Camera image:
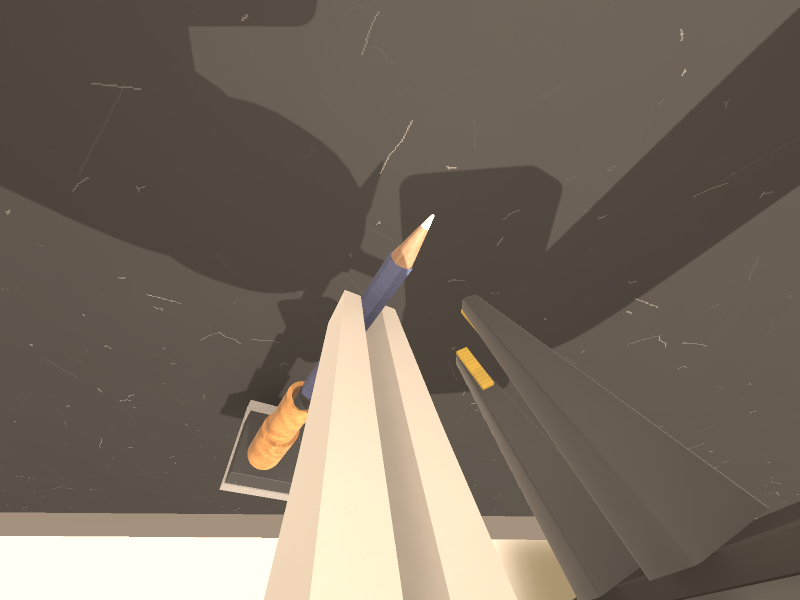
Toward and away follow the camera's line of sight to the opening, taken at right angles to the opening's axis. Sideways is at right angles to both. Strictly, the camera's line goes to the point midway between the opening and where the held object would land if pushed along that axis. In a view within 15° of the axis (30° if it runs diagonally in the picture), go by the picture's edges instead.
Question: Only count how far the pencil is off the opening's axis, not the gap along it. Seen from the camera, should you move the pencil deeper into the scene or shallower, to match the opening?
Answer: Deeper
